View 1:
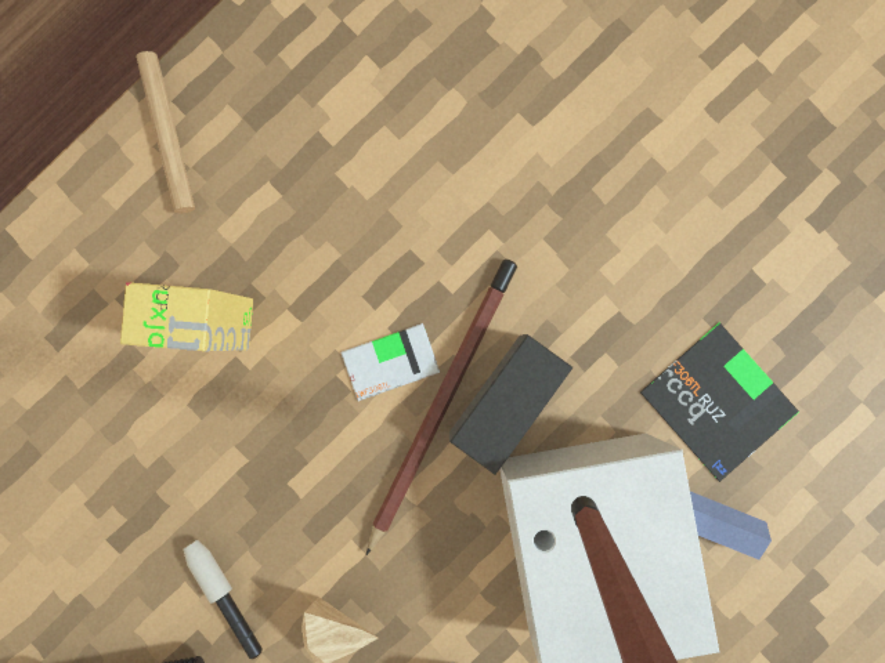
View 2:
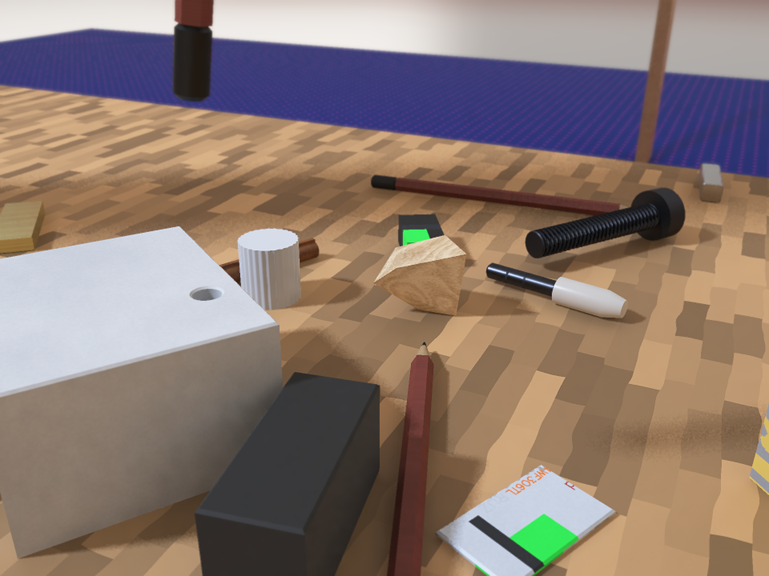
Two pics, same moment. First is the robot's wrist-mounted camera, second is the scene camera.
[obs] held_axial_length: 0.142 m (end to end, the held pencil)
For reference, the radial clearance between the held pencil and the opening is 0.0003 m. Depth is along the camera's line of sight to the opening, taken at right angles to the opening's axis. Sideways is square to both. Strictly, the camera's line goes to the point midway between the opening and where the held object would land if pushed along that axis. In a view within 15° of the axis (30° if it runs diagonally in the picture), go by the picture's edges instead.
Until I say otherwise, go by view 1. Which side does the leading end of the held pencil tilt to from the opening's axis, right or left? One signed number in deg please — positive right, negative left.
5

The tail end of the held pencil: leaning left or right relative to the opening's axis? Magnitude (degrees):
5° left

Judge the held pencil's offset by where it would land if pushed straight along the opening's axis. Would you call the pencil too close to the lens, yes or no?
Yes

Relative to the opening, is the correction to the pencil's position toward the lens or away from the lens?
Away from the lens

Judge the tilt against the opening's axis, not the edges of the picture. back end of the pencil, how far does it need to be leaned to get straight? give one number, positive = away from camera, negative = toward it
+6°

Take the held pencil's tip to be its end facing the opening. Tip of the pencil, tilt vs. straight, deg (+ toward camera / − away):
-6°
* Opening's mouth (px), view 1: (544, 541)
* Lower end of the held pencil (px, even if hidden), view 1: (583, 508)
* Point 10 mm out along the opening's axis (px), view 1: (548, 550)
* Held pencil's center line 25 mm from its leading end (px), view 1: (593, 530)
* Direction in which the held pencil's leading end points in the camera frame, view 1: [0.13, 0.06, 0.99]
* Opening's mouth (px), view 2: (206, 293)
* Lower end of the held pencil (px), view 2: (191, 98)
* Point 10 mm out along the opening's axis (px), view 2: (203, 257)
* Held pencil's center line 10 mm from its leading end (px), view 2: (192, 46)
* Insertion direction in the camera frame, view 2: [-0.01, 0.90, 0.43]
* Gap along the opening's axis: 55.5 mm
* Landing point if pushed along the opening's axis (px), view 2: (215, 342)
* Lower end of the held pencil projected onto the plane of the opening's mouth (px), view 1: (550, 468)

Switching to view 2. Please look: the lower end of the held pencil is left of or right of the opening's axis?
Right

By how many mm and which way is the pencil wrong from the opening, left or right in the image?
0.9 mm right
